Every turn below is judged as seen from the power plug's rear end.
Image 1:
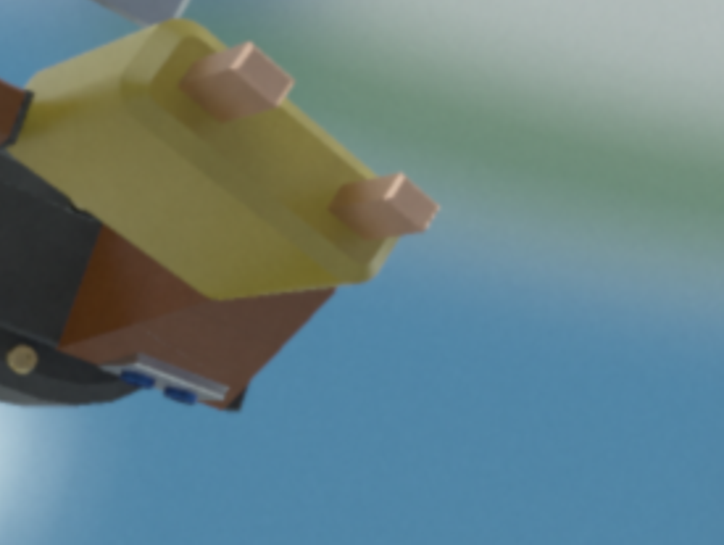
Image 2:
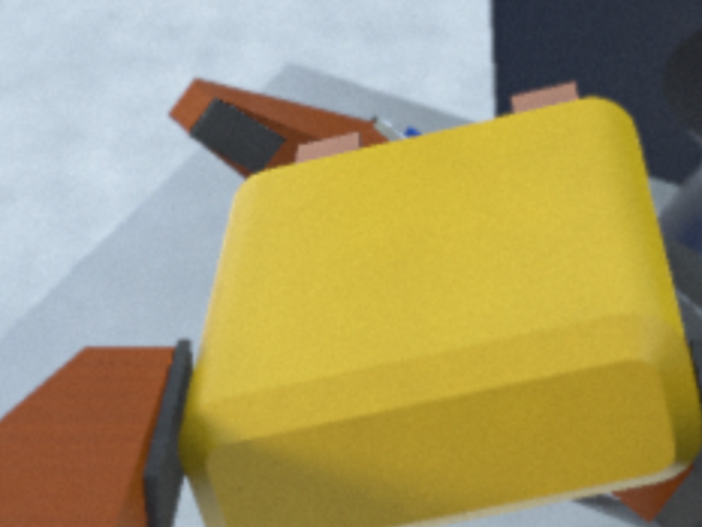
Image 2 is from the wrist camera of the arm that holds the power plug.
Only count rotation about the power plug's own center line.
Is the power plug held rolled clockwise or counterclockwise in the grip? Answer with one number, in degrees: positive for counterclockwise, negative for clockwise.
14
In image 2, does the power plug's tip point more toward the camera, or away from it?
Away
